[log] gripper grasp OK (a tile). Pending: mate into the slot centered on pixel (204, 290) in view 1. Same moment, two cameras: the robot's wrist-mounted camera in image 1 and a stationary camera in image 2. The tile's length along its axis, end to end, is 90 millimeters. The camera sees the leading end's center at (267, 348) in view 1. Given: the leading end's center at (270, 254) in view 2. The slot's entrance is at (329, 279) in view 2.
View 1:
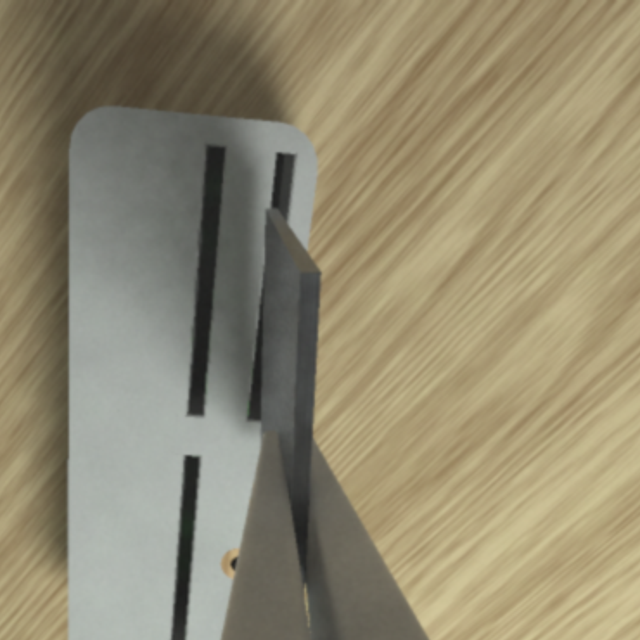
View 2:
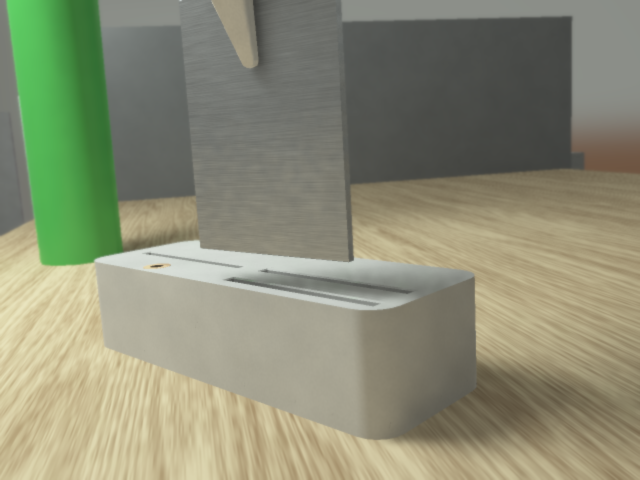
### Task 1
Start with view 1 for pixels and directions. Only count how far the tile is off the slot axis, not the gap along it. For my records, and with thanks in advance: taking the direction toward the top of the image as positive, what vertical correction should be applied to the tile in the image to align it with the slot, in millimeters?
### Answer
+13 mm
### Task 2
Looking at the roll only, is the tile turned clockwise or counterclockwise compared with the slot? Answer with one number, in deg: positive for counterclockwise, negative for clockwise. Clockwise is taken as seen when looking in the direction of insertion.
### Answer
5.1
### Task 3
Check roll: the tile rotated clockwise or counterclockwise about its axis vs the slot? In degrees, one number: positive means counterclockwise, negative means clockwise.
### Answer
5.1
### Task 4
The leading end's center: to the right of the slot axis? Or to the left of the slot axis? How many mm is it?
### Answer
right, 16 mm
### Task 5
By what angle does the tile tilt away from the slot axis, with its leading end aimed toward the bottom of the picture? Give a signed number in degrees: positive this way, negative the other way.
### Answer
0.0
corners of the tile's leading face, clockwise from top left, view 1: (265, 209), (276, 209), (269, 469), (259, 469)
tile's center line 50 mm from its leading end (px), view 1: (281, 415)
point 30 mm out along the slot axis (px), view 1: (201, 316)
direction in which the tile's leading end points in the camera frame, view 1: [0.00, -0.41, 0.91]
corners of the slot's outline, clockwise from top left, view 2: (258, 270), (267, 268), (415, 290), (406, 293)
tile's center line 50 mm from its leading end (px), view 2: (260, 107)
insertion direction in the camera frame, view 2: [0.06, 0.99, 0.16]
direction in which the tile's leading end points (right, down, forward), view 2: [0.06, 0.99, 0.16]
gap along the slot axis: 11 mm
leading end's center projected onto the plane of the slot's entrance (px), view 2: (272, 286)
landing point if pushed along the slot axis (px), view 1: (265, 337)
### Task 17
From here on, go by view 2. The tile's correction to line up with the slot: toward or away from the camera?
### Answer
Away
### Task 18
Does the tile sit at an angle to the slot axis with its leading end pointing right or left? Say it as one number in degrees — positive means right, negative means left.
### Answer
0.0
